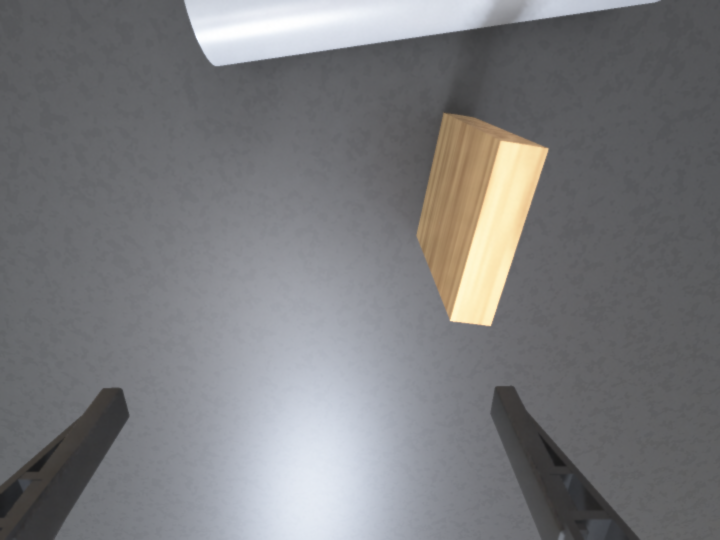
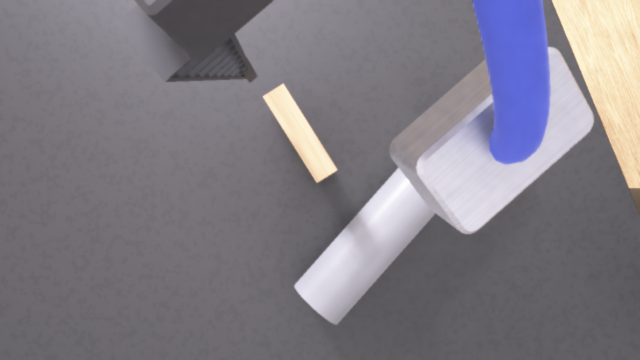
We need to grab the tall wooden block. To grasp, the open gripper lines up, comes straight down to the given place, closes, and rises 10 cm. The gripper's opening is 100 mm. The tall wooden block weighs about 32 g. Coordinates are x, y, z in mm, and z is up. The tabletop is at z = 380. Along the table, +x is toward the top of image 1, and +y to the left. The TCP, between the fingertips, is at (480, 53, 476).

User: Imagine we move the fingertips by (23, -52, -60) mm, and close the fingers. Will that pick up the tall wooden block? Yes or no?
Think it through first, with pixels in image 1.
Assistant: Open fingertips: (327, 241) and (590, 242)
Their height above the table: 37 mm
Way in: clear.
The fingers overlap it by 38 mm from their tips.
Width at the pads: 13 mm
Once gripped, the pads press on it head-on.
Weight: about 32 g
Center of mass: (463, 204), 15 mm horizontally from the middle of where it's gripped
The pads can hold that.
Answer: Yes

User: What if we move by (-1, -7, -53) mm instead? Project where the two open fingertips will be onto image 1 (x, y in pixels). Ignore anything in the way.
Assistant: (210, 306) and (469, 306)

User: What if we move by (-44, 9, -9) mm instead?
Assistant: (143, 486) and (441, 483)

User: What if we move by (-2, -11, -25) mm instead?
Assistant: (198, 351) and (503, 350)

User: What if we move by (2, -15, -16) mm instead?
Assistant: (198, 358) and (524, 357)
